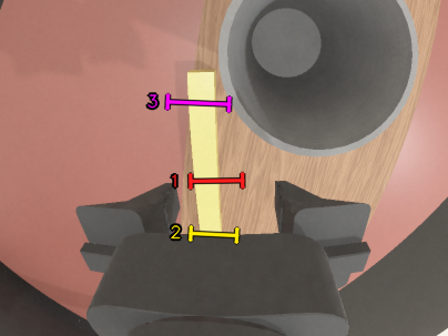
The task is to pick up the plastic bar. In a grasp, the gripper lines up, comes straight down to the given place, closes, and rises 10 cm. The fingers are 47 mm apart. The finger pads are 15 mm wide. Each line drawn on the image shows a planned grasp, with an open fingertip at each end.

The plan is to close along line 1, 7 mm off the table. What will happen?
It's held firmly, and lifts cleanly.
